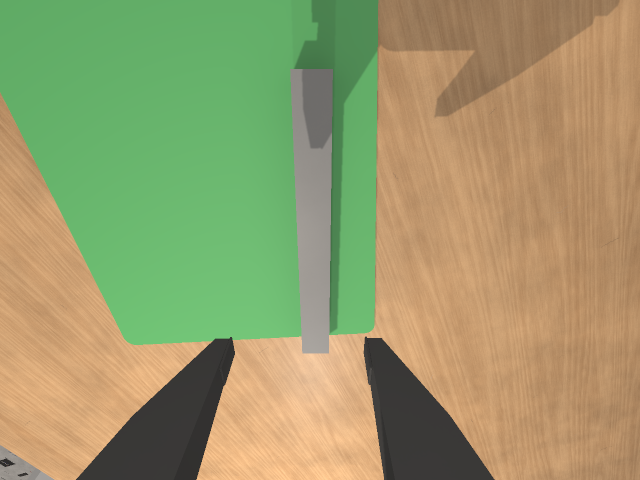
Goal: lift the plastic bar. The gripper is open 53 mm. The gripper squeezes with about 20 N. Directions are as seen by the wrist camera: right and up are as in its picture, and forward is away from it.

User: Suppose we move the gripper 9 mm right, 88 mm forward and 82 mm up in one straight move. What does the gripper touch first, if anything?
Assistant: Nothing
